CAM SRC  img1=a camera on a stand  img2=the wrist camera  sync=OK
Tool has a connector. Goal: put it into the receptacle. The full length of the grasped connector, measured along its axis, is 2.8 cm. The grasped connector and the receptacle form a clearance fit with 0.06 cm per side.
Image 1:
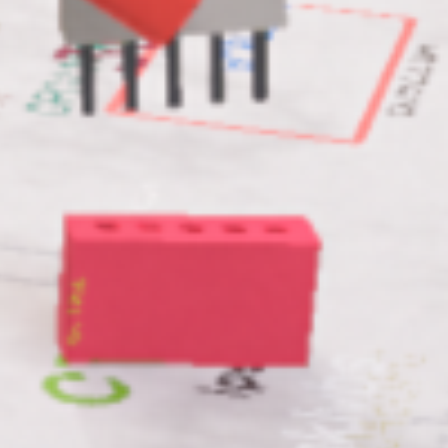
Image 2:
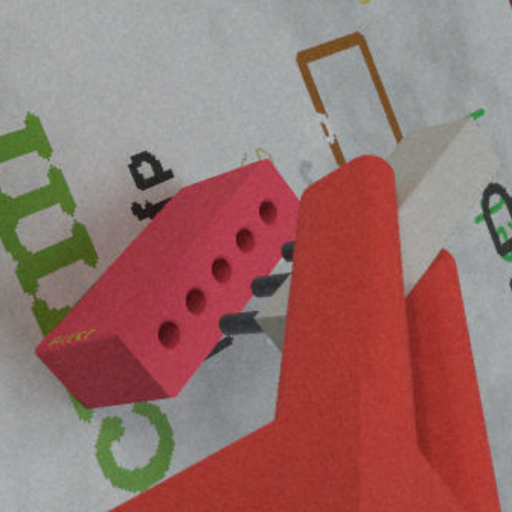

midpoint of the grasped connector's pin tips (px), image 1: [174, 106]
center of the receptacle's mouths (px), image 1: [192, 227]
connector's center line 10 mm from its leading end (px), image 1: [173, 55]
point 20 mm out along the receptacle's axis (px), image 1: [201, 126]
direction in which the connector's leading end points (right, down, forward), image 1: [0.07, 0.91, 0.41]
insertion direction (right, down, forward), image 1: [-0.04, 0.92, 0.39]
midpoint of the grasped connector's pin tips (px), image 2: [289, 251]
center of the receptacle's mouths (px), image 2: [223, 269]
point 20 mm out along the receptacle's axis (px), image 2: [302, 249]
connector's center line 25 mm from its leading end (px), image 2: [402, 234]
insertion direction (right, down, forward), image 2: [-0.71, 0.20, 0.67]
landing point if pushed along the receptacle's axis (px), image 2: [198, 275]
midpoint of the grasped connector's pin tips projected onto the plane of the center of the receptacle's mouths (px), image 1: [164, 221]
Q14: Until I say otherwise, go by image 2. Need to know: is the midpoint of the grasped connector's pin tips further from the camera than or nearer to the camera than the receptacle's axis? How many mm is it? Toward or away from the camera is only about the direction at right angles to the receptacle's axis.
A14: nearer, 5.6 mm
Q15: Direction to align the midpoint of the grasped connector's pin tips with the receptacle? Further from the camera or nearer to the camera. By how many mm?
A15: further, 5.6 mm
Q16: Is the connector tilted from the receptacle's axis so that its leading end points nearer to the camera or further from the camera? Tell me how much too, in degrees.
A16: further, 5 degrees
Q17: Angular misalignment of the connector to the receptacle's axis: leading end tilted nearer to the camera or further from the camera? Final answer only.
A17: further
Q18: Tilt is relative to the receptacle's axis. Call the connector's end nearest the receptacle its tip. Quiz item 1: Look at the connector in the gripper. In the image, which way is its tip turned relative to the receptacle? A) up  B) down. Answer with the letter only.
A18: A
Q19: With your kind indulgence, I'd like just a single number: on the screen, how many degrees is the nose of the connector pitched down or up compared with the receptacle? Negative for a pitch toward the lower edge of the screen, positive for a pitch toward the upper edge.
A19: +4°
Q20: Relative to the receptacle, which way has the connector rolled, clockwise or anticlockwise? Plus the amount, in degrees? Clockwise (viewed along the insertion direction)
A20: 0 degrees
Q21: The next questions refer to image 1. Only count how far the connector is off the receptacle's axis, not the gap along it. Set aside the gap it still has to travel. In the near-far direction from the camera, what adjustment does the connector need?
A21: Move it nearer the camera.
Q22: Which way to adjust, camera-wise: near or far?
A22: Near.
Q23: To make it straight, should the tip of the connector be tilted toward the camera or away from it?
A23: The tip should be tilted 2° toward the camera.
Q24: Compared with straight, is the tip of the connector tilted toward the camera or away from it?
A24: The tip is tilted 2° away from the camera.
